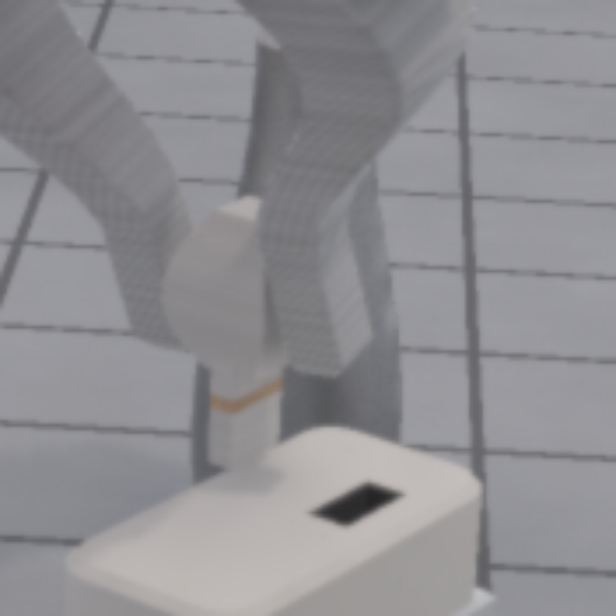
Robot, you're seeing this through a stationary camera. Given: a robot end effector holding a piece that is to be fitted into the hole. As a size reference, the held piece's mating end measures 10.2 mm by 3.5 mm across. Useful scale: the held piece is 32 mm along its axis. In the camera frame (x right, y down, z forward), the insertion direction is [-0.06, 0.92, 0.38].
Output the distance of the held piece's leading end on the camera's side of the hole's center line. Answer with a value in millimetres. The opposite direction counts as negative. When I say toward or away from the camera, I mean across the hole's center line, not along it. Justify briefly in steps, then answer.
Tip at [243, 453], hole at [357, 503]
Gap along the axis ≈ 1.7 mm
Pushed straight in, it lands at [242, 466]
Its miss has a component of 31.1 px away from the camera
Scale that way ≈ 3.4 px/mm
Offset = 31.1 / 3.4 = 9.1 mm
=> -9.1
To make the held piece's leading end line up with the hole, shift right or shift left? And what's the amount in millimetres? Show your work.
Tip at [243, 453], hole at [357, 503]
Gap along the axis ≈ 1.7 mm
Pushed straight in, it lands at [242, 466]
Its miss has a component of 116.4 px left
Scale that way ≈ 8.2 px/mm
Offset = 116.4 / 8.2 = 14.2 mm
=> right, 14.2 mm
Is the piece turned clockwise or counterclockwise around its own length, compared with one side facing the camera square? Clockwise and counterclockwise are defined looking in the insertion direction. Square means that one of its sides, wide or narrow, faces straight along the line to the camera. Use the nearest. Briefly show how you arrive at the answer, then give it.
Across its tip, its midline runs from [232, 450] to [254, 457]
Square to the camera, that would run from [229, 453] to [256, 454]
So it's rolled about 34° clockwise
=> clockwise
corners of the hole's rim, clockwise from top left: [312, 513], [368, 483], [401, 494], [345, 525]
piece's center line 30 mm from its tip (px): [253, 223]
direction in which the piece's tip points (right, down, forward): [-0.06, 0.92, 0.38]
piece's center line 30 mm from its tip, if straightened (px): [253, 223]
